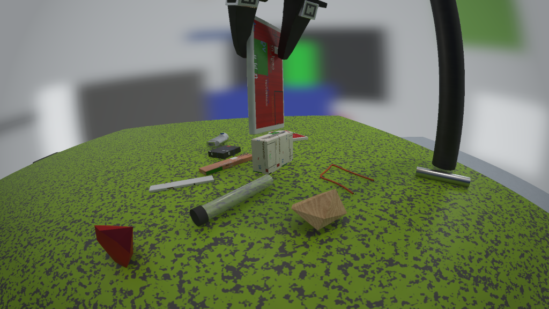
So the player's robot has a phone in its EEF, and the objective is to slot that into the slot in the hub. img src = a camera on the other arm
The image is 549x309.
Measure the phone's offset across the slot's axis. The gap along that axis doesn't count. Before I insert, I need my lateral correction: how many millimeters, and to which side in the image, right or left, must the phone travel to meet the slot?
6.5 mm, right
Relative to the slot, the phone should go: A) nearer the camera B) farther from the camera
B
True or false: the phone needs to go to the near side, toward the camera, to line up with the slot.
False
